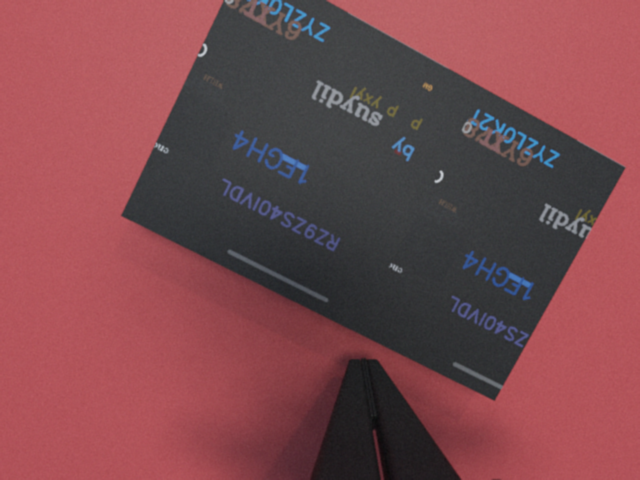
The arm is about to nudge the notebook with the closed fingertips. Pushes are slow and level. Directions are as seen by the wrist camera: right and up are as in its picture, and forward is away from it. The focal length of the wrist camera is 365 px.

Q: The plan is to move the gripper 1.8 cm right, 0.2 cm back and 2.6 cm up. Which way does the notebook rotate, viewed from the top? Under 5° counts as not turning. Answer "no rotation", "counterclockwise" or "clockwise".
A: counterclockwise

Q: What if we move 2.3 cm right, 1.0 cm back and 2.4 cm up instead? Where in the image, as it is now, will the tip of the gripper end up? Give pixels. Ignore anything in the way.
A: [441, 297]

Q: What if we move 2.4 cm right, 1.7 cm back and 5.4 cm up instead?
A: [453, 197]
